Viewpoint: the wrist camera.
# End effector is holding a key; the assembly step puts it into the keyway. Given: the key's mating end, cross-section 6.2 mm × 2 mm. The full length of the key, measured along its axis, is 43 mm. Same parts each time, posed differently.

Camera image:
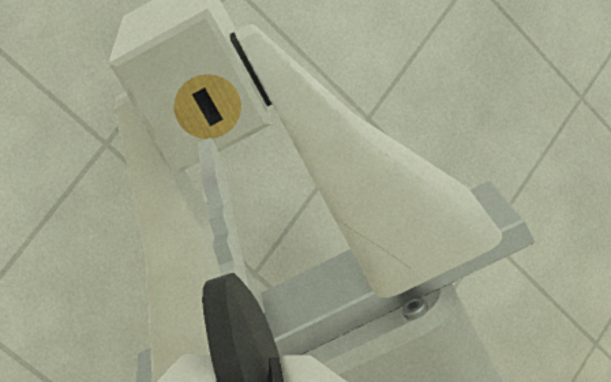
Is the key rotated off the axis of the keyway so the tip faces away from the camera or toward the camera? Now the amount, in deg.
toward, 34°
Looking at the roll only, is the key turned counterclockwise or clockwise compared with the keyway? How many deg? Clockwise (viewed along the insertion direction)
clockwise, 4°
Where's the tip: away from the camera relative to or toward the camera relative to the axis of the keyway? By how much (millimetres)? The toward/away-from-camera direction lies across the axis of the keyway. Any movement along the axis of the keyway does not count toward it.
toward, 6.1 mm
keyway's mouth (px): (207, 107)
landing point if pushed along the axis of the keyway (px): (202, 74)

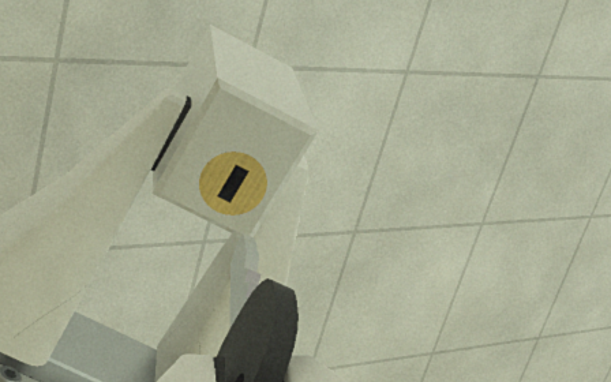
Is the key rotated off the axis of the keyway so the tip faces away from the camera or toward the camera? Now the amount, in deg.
toward, 1°
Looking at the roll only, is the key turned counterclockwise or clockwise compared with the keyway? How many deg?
counterclockwise, 3°
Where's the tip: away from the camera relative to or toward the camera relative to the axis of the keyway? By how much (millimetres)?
toward, 1.1 mm
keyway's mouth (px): (233, 183)
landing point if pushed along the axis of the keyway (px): (236, 177)

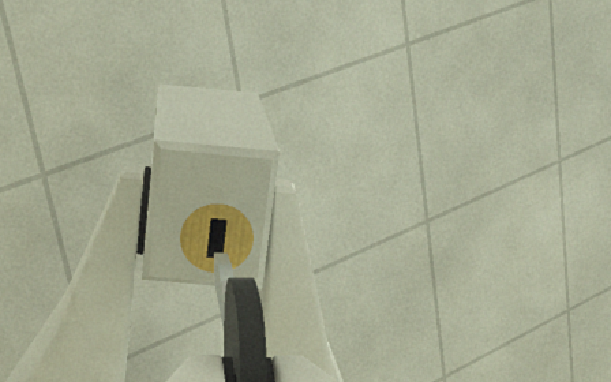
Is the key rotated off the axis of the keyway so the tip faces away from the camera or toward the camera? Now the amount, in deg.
toward, 1°
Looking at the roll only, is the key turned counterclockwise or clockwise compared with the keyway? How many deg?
counterclockwise, 5°
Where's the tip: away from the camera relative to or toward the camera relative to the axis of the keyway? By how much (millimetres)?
toward, 1.3 mm
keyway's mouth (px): (216, 238)
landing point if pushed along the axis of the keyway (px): (217, 231)

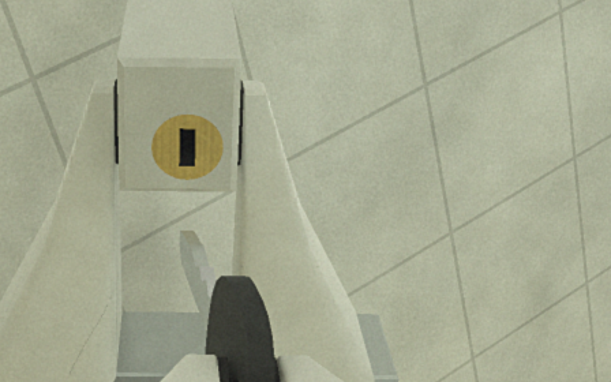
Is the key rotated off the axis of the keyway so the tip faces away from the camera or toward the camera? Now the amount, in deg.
away, 1°
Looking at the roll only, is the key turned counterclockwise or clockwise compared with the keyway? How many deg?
clockwise, 5°
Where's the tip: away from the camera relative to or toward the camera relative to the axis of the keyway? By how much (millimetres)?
away, 5.0 mm
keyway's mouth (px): (187, 147)
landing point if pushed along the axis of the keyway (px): (185, 173)

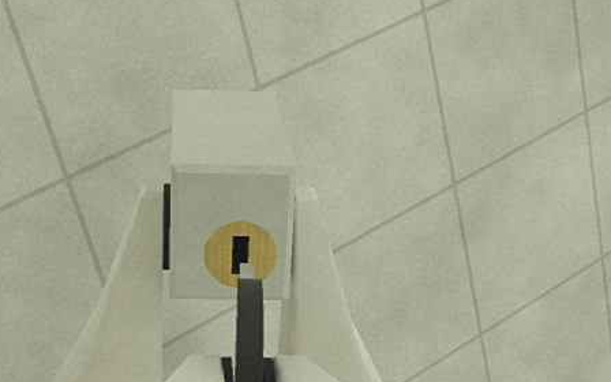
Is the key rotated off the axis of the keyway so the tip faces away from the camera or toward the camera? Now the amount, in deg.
away, 7°
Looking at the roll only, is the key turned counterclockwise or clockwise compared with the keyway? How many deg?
0°
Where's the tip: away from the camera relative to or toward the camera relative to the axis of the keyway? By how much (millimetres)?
toward, 3.3 mm
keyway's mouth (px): (240, 254)
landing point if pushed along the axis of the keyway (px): (241, 236)

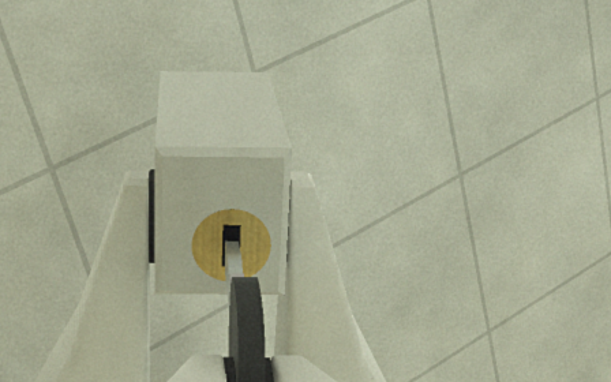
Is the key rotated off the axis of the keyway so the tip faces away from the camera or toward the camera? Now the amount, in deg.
0°
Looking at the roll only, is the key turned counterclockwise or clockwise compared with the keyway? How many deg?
0°
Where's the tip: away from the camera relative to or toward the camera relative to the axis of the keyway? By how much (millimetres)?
0.0 mm
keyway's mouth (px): (231, 245)
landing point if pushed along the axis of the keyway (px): (231, 245)

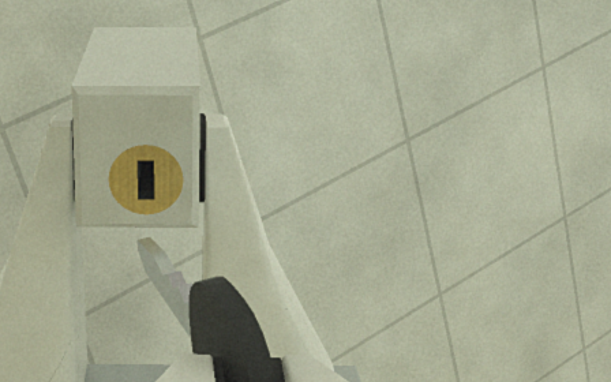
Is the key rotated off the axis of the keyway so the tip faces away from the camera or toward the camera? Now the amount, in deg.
toward, 1°
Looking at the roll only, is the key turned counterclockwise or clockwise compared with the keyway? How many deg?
counterclockwise, 5°
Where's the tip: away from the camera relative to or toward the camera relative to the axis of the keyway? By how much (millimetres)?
away, 4.5 mm
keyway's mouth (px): (145, 180)
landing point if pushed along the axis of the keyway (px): (146, 205)

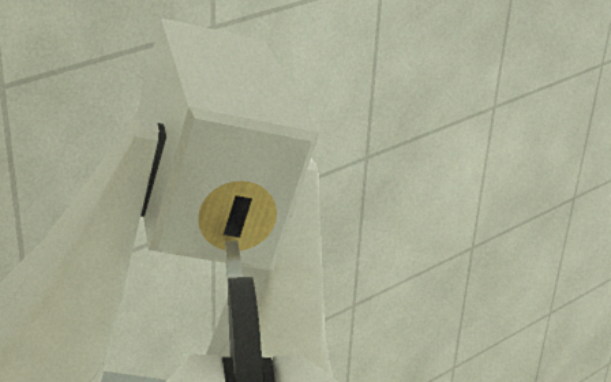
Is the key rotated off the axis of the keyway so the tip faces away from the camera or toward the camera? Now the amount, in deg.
away, 7°
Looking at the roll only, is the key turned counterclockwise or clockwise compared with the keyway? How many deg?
counterclockwise, 17°
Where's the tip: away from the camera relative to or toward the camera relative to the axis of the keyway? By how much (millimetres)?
away, 3.7 mm
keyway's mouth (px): (237, 216)
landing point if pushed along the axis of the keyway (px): (229, 241)
